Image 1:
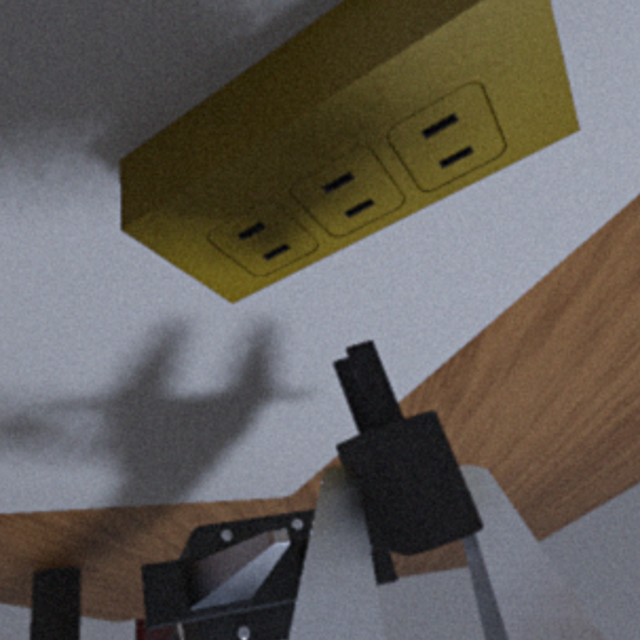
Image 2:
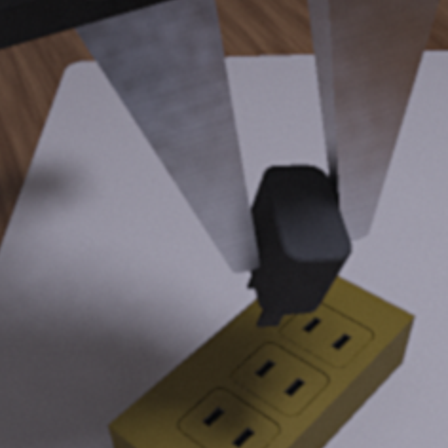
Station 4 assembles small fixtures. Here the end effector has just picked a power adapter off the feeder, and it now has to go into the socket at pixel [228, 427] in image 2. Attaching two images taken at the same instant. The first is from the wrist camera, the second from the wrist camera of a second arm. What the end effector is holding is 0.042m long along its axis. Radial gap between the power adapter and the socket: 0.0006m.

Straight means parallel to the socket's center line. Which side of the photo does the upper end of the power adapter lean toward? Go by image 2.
The right.
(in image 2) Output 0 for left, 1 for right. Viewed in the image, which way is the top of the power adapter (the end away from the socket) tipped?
1
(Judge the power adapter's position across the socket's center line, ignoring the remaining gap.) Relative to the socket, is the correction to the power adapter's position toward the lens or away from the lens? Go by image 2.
Toward the lens
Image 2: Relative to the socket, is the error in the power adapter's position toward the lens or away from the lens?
Away from the lens
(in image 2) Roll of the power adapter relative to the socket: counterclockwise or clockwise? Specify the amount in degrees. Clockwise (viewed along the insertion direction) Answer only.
36 deg clockwise
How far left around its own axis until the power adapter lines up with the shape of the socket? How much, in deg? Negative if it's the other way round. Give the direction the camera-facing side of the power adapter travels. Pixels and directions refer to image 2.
-36
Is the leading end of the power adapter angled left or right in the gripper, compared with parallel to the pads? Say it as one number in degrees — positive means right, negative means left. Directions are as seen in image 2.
-18
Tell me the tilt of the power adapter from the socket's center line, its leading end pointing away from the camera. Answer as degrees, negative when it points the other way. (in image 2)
+11
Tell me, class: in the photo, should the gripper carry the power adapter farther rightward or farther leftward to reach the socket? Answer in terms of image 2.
It should carry it farther leftward.
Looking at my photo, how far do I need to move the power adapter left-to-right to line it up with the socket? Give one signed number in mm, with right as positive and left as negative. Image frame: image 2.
-10.5 mm
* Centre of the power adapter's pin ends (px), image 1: [351, 351]
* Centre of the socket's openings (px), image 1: [264, 242]
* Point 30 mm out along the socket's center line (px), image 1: [282, 333]
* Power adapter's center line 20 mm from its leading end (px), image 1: [384, 436]
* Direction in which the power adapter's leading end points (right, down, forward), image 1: [-0.30, -0.91, 0.29]
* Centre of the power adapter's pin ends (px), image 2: [261, 306]
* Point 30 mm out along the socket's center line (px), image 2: [225, 367]
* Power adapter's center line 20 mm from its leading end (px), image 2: [281, 265]
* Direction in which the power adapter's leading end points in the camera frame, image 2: [-0.17, 0.46, 0.87]
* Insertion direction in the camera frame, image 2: [0.06, 0.64, 0.77]
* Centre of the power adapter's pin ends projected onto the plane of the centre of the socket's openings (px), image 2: [260, 395]
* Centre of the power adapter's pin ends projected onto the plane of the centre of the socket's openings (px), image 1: [314, 213]
